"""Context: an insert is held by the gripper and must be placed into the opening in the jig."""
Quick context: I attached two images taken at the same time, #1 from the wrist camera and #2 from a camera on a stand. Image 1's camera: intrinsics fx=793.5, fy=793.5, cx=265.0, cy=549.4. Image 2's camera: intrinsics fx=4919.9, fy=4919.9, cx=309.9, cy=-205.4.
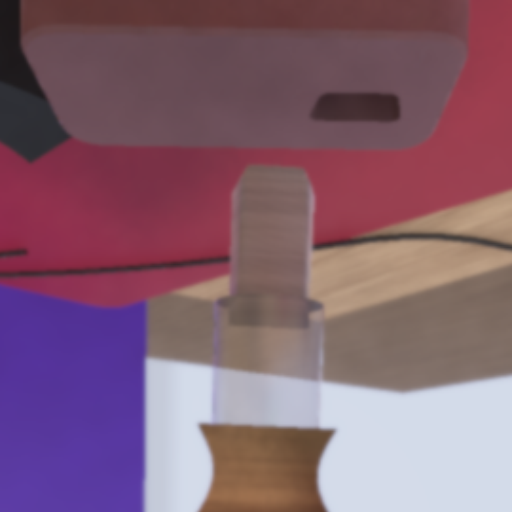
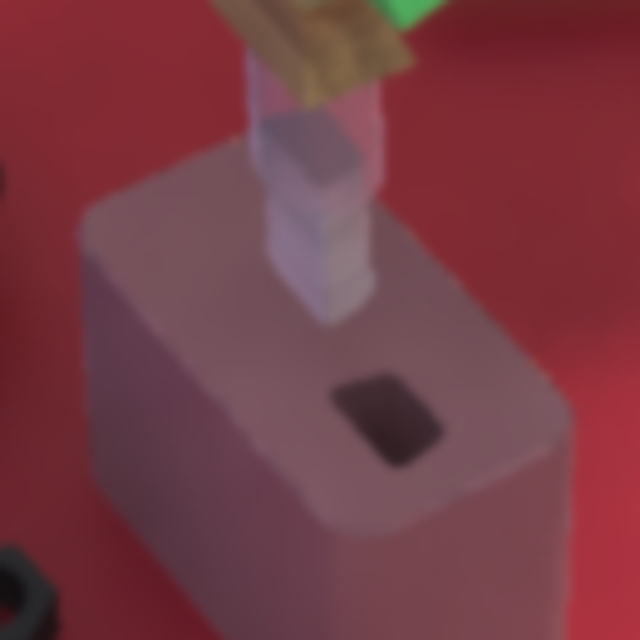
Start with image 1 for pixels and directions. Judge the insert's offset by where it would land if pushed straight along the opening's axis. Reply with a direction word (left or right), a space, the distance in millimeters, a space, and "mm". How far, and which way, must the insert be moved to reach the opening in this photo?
right 13 mm

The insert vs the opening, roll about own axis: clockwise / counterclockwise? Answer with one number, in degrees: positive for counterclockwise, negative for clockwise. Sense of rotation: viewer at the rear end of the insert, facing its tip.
-2.7
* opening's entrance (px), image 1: [356, 107]
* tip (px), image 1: [275, 173]
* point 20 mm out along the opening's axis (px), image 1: [354, 231]
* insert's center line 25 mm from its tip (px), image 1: [269, 327]
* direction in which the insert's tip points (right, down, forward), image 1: [0.04, -1.00, -0.07]
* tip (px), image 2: [324, 289]
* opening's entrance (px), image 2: [390, 416]
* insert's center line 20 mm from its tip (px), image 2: [317, 169]
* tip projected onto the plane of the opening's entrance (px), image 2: [324, 350]
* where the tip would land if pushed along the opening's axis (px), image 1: [276, 108]

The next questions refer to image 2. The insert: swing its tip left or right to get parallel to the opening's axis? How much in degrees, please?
1.7° left

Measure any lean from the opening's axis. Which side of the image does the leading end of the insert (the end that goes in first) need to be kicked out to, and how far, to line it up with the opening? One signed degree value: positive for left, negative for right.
1.7°

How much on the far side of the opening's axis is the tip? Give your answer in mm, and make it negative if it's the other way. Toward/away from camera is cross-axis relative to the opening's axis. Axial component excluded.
11

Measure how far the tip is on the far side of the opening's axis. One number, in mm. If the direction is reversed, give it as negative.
11
